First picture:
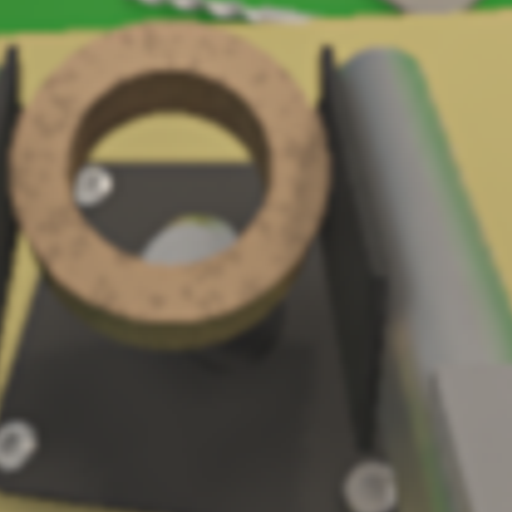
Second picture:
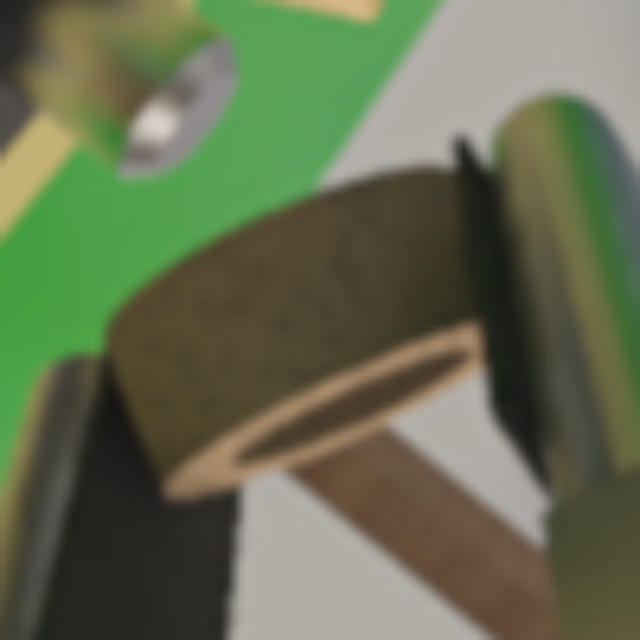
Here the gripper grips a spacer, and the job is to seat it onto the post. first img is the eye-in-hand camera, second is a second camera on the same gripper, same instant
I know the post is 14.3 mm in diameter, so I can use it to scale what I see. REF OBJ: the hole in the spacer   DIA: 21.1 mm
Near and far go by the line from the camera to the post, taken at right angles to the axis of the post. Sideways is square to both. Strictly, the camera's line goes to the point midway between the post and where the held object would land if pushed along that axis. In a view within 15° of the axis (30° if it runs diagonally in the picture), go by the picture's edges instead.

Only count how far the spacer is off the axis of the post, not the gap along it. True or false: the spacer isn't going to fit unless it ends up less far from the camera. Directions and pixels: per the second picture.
True

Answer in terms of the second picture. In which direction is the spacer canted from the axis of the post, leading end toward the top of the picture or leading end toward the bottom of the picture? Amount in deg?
up, 26 degrees

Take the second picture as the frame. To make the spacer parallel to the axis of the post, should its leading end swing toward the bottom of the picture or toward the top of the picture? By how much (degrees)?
down, 26 degrees

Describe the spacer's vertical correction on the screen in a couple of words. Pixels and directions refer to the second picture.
Move it up

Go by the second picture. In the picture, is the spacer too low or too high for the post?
It's too low in the picture.

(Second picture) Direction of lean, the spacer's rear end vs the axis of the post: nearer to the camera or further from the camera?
nearer

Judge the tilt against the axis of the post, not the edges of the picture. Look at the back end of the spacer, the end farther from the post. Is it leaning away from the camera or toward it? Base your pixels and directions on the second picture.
Toward it
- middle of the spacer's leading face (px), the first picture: (170, 203)
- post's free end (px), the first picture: (180, 263)
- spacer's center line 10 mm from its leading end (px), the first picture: (170, 173)
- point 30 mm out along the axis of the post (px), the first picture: (60, 137)
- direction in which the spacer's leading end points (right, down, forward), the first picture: [-0.02, 0.44, 0.90]
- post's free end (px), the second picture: (196, 123)
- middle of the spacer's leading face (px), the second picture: (286, 260)
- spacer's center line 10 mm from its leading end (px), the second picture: (337, 371)
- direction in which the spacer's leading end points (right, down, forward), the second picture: [-0.42, -0.87, 0.25]
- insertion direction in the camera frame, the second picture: [-0.78, -0.61, 0.13]
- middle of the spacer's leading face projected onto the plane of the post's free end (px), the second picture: (167, 165)
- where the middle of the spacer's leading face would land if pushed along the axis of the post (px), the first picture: (214, 253)
